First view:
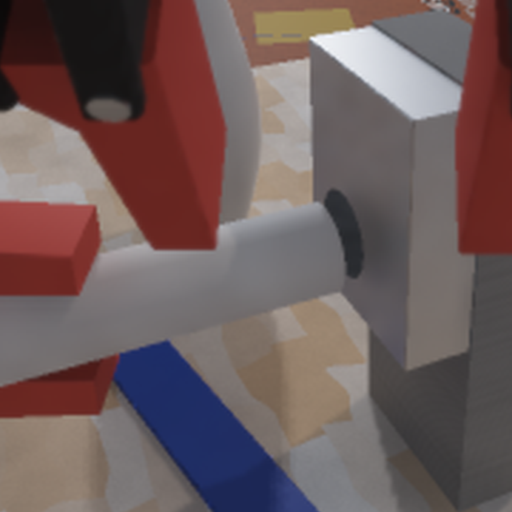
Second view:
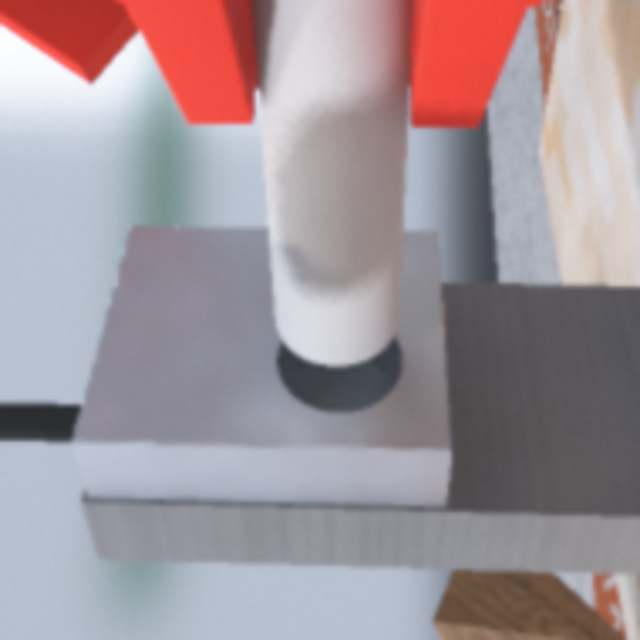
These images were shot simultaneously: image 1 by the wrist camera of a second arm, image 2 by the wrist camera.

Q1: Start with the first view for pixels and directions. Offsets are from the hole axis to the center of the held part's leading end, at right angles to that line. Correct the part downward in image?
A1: No
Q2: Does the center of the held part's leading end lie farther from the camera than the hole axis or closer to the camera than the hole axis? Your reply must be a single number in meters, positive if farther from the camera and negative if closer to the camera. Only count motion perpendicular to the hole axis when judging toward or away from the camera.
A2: -0.0041
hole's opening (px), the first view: (342, 233)
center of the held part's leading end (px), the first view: (325, 247)
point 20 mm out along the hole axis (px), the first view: (268, 253)
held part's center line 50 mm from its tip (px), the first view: (122, 300)
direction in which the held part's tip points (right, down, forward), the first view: [0.90, -0.23, 0.36]
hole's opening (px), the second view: (339, 358)
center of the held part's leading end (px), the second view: (337, 314)
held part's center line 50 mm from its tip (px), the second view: (334, 98)
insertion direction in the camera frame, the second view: [0.01, 0.78, 0.62]
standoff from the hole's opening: 0.0069 m
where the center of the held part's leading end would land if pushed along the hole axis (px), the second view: (337, 338)
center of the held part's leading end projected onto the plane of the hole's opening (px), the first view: (350, 240)
